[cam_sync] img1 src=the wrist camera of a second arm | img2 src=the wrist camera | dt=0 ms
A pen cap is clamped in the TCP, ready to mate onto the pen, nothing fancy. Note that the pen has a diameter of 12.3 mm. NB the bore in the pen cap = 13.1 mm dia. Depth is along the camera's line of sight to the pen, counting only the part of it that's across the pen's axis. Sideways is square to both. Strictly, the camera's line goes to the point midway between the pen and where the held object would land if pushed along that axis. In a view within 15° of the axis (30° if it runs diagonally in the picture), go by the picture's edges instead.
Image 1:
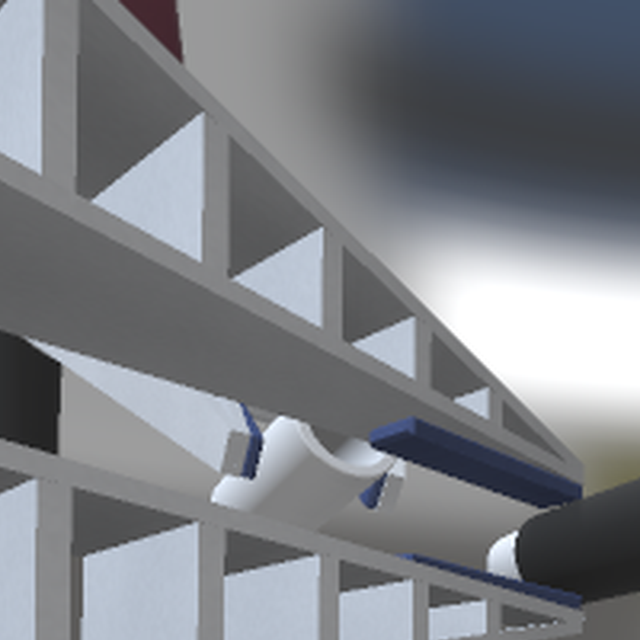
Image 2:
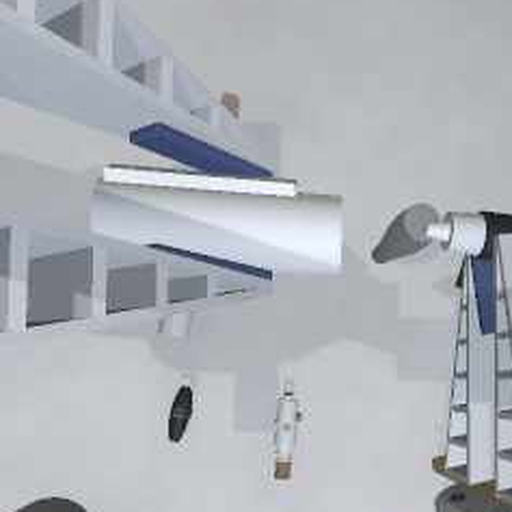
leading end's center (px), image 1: [349, 428]
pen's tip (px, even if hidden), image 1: [499, 577]
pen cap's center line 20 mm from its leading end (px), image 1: [306, 470]
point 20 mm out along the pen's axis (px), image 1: [440, 593]
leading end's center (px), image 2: [340, 236]
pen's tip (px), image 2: [425, 229]
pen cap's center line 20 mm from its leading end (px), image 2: [244, 229]
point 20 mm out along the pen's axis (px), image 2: [356, 221]
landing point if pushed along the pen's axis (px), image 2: [462, 248]
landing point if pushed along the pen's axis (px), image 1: [427, 379]
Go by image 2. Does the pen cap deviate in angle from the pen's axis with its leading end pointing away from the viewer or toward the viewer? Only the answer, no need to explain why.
toward
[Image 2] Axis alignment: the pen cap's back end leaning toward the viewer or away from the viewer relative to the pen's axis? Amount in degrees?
7 degrees away
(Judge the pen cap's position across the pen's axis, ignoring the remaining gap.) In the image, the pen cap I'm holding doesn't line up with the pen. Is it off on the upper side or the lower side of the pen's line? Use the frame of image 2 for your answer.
lower
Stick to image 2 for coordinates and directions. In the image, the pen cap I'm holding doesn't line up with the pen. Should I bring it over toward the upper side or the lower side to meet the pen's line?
upper
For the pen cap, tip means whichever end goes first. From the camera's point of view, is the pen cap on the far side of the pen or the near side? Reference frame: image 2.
The near side
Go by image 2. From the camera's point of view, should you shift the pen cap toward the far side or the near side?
The far side
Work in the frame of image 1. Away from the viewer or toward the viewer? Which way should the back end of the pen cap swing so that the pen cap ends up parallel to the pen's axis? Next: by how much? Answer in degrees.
5 degrees away
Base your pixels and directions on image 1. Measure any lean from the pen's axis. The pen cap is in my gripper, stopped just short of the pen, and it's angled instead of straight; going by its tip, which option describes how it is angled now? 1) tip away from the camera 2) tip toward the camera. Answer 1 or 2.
1
